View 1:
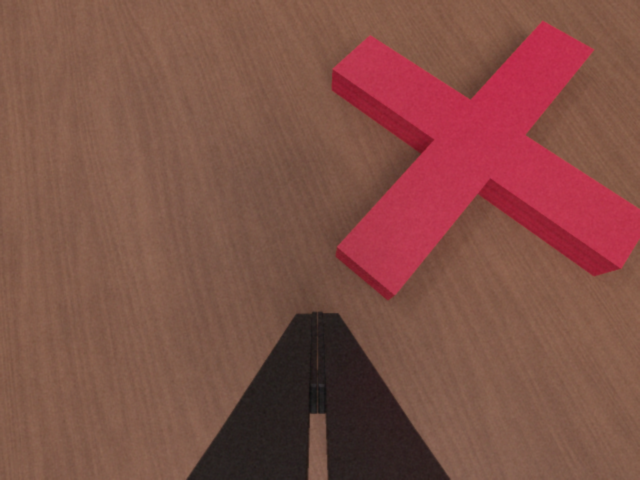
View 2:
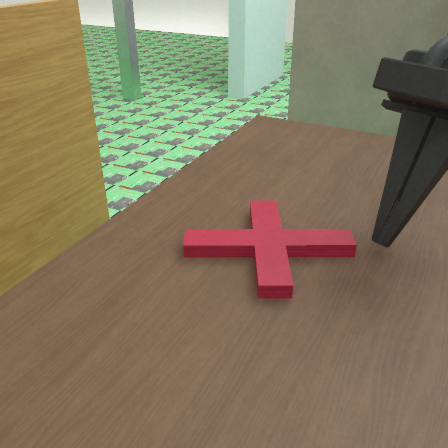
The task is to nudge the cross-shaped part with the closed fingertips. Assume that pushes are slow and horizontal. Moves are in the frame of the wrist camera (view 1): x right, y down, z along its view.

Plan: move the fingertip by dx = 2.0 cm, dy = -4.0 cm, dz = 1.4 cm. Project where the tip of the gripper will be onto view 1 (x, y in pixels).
[368, 213]

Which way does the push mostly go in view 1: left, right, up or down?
up

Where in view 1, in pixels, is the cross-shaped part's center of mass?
[473, 146]

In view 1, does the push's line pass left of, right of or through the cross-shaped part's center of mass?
Left of it

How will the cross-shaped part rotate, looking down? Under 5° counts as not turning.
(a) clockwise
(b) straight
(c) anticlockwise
a

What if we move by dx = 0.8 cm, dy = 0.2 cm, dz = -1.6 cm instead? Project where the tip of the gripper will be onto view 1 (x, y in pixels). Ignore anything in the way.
[341, 342]

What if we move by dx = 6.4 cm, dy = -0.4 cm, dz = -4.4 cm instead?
[596, 351]

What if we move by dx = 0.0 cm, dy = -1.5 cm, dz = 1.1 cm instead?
[317, 276]
